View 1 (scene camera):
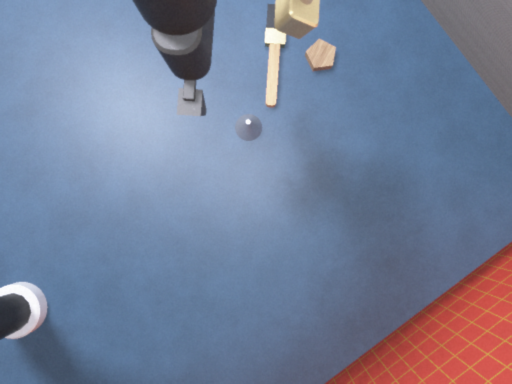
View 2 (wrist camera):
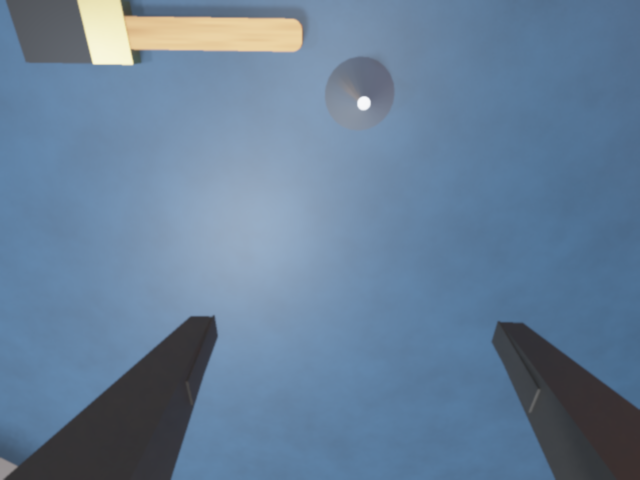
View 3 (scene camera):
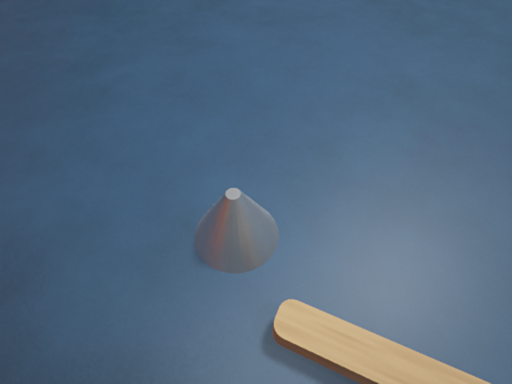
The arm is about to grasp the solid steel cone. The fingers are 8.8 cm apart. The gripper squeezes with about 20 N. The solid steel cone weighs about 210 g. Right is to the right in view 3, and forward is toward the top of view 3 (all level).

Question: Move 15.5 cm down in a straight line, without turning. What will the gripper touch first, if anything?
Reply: Nothing
